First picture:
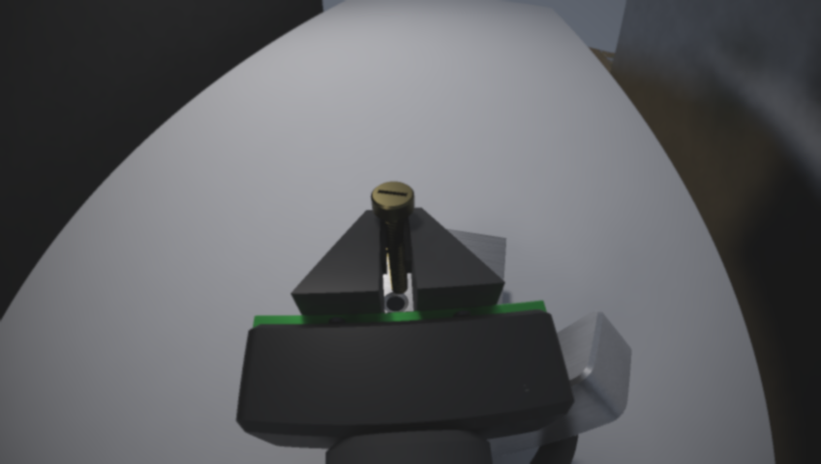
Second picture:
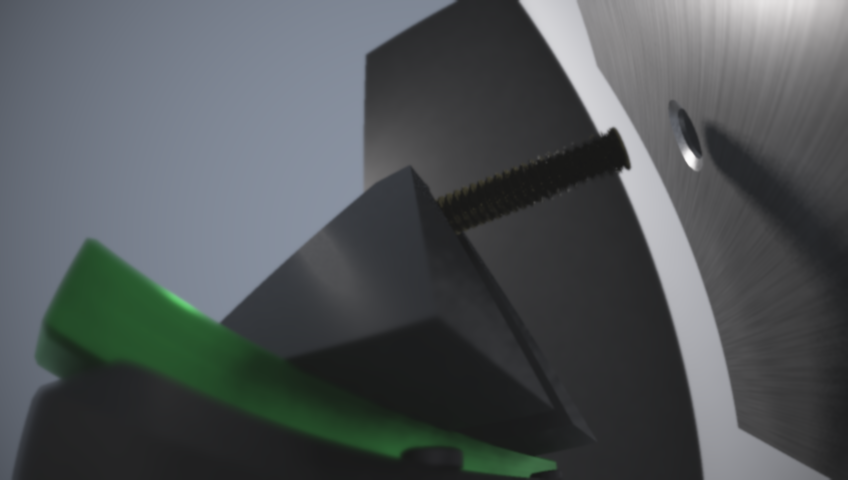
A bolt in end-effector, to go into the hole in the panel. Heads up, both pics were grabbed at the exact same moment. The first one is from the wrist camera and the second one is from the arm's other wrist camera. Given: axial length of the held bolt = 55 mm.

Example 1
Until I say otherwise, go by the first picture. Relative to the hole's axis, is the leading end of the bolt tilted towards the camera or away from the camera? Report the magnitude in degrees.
towards, 1°
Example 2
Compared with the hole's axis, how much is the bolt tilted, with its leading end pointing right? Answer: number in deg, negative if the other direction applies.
1
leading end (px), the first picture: (399, 288)
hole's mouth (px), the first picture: (395, 302)
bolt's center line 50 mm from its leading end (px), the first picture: (393, 203)
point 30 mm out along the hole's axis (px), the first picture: (392, 263)
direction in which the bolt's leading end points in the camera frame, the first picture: [0.02, 0.71, 0.71]
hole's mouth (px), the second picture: (685, 135)
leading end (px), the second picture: (623, 147)
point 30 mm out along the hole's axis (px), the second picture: (530, 195)
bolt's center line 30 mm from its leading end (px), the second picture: (465, 208)
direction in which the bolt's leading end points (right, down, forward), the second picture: [0.84, -0.31, -0.45]
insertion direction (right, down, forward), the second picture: [0.84, -0.33, -0.43]
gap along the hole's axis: 11.8 mm
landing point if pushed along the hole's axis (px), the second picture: (683, 124)
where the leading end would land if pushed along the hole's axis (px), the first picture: (400, 301)
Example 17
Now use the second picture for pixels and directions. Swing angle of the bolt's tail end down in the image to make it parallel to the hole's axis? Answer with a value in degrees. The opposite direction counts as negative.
1
